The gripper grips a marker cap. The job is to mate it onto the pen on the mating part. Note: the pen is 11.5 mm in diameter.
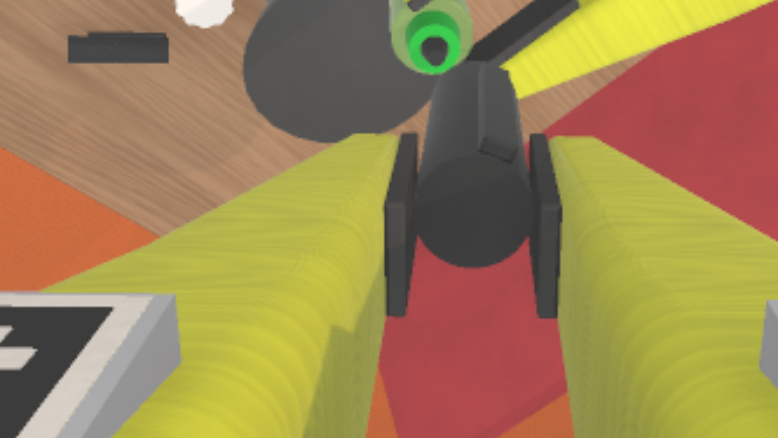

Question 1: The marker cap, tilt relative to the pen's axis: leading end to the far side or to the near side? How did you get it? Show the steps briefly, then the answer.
If it were straight, the marker cap would be seen about 24° from end-on
It's seen about 15° from end-on
Its tail end leans 24 - 15 = 9° to the near side, so its leading end points to the far side
Answer: Far side
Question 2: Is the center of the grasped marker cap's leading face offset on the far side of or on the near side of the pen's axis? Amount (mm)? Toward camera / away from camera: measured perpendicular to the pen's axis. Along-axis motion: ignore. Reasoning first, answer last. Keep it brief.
Leading end at (474, 102), pen at (436, 58)
Gap along the axis ≈ 21.9 mm
Pushed straight on, it lands at (464, 57)
Its miss has a component of 5.0 px to the far side
Scale that way ≈ 4.77 px/mm
Offset = 5.0 / 4.77 = 1.0 mm
Answer: Far side, 1.0 mm
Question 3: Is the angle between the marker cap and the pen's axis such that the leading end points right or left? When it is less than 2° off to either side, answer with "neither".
Right
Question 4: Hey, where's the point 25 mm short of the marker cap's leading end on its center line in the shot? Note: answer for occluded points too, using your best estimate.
(473, 145)
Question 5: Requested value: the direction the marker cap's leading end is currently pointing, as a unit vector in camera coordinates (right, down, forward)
[-0.01, -0.31, 0.95]
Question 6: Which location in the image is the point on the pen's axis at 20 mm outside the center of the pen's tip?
(442, 98)
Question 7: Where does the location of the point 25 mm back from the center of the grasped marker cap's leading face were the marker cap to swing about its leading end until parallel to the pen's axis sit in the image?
(489, 167)
